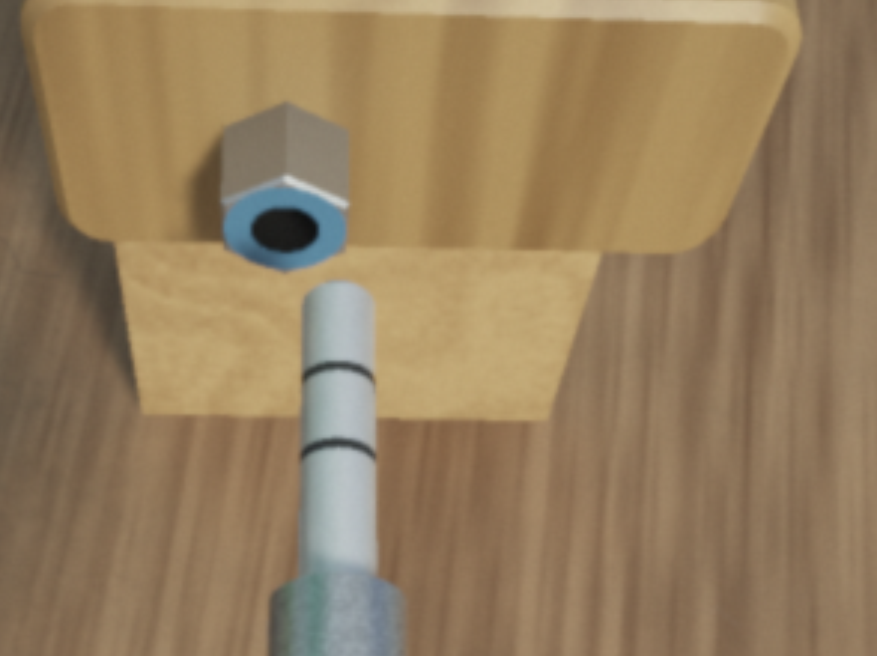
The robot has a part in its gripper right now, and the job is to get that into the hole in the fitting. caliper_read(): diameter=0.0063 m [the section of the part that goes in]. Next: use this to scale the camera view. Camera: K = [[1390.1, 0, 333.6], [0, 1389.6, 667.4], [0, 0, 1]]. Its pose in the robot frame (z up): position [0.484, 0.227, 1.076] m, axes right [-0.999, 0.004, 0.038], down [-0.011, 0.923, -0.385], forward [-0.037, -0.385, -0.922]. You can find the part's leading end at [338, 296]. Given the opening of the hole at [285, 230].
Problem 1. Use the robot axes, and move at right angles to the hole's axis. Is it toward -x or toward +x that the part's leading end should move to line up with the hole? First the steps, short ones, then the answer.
Move to the right ≈ -5.0 mm, along [-1.00, 0.00, 0.02]
Move away from the viewer ≈ 9.5 mm, along [-0.02, 0.00, -1.00]
x: -5.0 × -1.0 + 9.5 × -0.02 = 4.8 mm
So: +x

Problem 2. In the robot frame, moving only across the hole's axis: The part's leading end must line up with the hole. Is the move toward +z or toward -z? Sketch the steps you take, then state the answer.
Move to the right ≈ -5.0 mm, along [-1.00, 0.00, 0.02]
Move away from the viewer ≈ 9.5 mm, along [-0.02, 0.00, -1.00]
z: -5.0 × 0.02 + 9.5 × -1.0 = -9.6 mm
So: -z

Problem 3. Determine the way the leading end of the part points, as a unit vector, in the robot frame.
[-0.01, -1.00, 0.00]

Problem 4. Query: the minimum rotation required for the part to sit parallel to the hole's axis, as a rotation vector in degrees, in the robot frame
[0, 0, 0]

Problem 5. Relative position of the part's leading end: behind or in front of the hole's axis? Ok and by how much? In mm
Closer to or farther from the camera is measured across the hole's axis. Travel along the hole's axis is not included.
In front, 9.5 mm

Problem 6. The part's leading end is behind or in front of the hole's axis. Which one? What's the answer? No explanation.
In front

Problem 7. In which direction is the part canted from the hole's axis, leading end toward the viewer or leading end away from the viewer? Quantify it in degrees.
0°

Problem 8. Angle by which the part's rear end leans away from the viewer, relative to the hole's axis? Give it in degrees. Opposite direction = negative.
0

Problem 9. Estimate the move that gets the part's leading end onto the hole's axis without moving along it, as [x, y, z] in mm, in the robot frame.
[4.8, 0.0, -9.5]

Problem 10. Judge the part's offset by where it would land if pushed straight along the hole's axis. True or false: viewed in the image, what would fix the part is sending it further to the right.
False

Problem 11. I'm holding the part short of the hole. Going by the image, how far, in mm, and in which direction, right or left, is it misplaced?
5.0 mm, right

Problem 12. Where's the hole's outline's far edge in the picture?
[285, 253]

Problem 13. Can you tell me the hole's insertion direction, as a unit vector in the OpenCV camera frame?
[0.00, -0.92, 0.39]

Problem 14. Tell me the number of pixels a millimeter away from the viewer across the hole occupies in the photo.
6.9

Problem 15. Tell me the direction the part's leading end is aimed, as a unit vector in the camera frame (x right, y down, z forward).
[0.00, -0.92, 0.39]

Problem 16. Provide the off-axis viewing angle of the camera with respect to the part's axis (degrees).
52°

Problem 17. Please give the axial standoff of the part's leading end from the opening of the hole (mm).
15.2 mm

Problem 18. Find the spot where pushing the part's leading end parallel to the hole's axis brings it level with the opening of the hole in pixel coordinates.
[337, 161]
